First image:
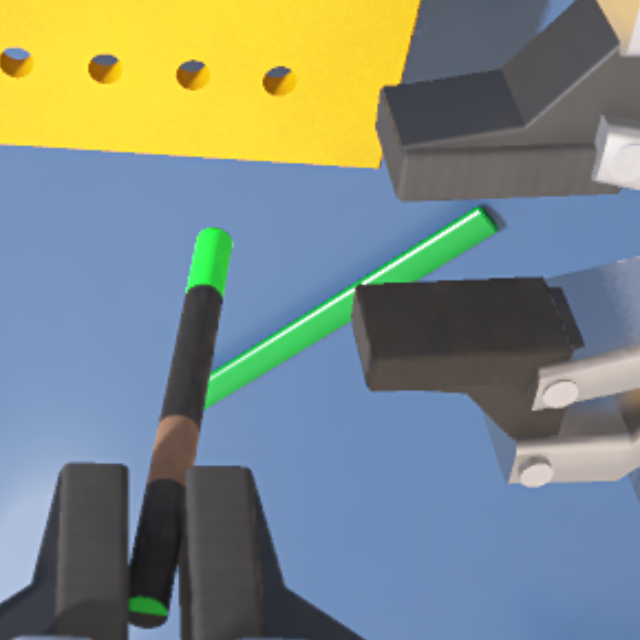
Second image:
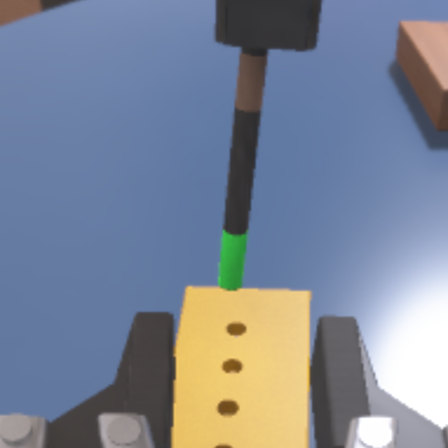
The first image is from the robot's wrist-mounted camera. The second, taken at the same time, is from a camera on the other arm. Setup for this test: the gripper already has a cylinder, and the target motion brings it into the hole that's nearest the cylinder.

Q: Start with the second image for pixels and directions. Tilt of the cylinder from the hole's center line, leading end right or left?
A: Left

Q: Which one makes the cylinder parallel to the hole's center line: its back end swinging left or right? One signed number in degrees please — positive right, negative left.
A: -6

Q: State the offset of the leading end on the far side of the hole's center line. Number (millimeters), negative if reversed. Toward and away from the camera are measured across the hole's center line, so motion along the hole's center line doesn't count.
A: -1.6

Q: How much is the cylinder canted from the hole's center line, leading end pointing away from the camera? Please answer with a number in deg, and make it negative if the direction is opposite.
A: -8

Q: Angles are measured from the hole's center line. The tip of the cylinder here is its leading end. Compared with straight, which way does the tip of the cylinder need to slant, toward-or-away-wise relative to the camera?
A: Away from the camera

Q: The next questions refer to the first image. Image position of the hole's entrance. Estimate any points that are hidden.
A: [193, 75]

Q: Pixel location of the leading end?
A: [214, 242]

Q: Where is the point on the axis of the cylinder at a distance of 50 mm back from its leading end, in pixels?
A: [157, 540]

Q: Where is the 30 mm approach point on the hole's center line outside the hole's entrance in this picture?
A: [200, 213]

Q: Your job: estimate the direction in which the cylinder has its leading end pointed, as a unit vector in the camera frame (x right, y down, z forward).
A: [0.11, -0.71, 0.69]

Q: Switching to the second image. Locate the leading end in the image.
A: [230, 284]

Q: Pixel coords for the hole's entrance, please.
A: [227, 407]

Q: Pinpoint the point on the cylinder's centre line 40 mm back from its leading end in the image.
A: [251, 74]

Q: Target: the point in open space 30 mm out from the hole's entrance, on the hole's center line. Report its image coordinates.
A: [223, 308]

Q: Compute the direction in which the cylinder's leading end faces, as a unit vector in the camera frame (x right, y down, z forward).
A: [-0.12, 0.80, 0.59]

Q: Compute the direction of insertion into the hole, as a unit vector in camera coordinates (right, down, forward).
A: [-0.02, 0.70, 0.71]

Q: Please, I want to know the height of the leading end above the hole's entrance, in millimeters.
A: 37.4 mm

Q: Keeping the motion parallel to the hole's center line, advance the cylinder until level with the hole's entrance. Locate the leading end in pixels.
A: [234, 413]

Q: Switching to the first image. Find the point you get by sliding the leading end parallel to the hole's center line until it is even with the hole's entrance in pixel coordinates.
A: [204, 65]
